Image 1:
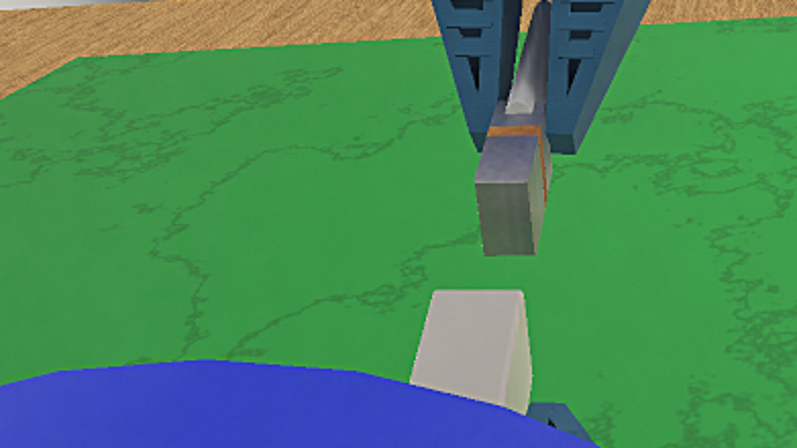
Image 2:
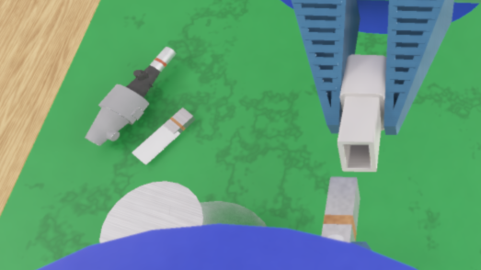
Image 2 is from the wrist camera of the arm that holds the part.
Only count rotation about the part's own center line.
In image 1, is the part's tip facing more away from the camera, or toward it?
Toward
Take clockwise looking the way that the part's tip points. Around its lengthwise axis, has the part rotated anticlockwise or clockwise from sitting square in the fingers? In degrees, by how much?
3° clockwise
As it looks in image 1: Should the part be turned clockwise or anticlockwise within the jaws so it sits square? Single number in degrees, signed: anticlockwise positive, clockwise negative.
-3
